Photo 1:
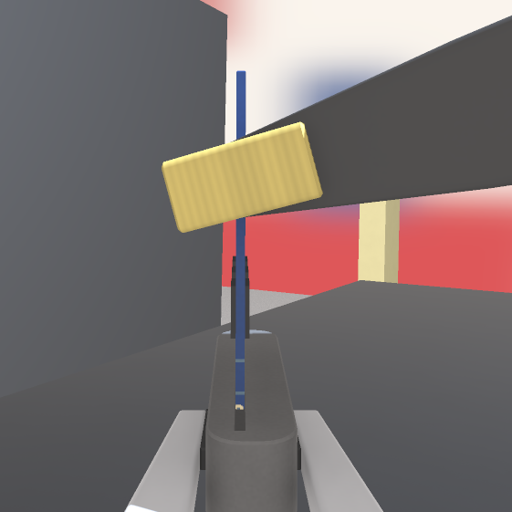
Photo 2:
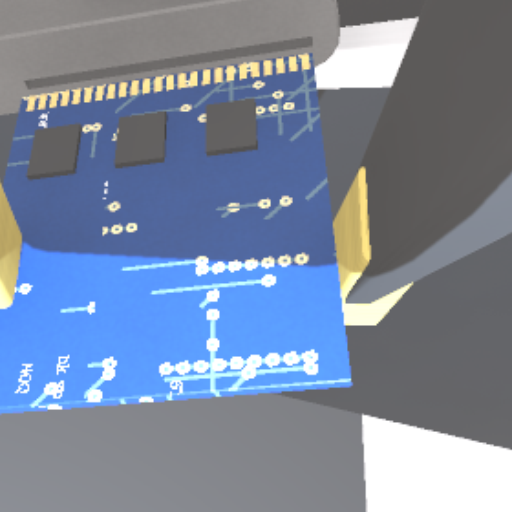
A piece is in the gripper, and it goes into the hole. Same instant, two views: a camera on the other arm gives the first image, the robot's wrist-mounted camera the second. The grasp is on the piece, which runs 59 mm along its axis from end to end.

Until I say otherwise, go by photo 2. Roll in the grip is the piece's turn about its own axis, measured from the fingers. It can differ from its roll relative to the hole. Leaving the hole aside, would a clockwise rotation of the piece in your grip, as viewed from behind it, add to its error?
No
